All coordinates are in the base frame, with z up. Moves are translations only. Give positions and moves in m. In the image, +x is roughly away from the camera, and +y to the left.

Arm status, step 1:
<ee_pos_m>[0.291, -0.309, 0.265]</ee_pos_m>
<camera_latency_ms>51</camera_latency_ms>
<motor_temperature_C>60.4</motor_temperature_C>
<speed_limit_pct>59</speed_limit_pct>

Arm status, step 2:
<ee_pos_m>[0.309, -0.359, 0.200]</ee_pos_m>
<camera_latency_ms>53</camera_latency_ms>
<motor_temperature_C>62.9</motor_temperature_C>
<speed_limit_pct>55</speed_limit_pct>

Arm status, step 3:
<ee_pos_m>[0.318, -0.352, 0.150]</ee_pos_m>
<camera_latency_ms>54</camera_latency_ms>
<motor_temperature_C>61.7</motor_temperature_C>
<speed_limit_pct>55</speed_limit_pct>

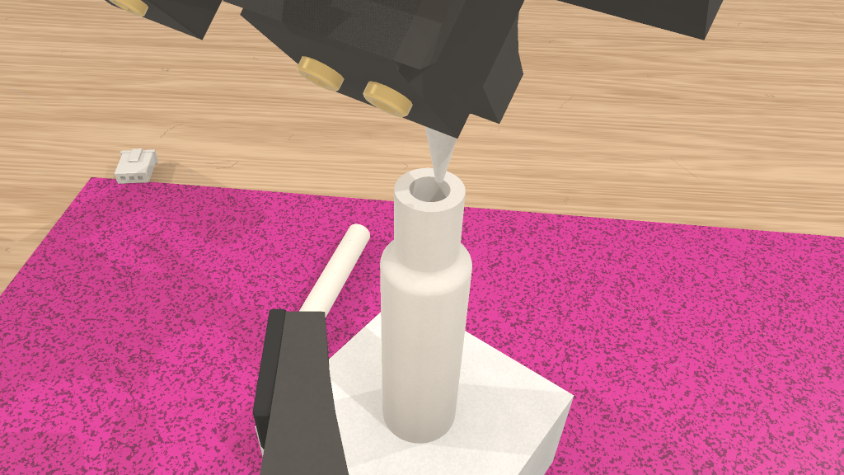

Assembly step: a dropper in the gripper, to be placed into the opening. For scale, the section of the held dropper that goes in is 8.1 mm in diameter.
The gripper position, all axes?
[0.318, -0.352, 0.150]

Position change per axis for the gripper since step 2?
[0.009, 0.007, -0.050]
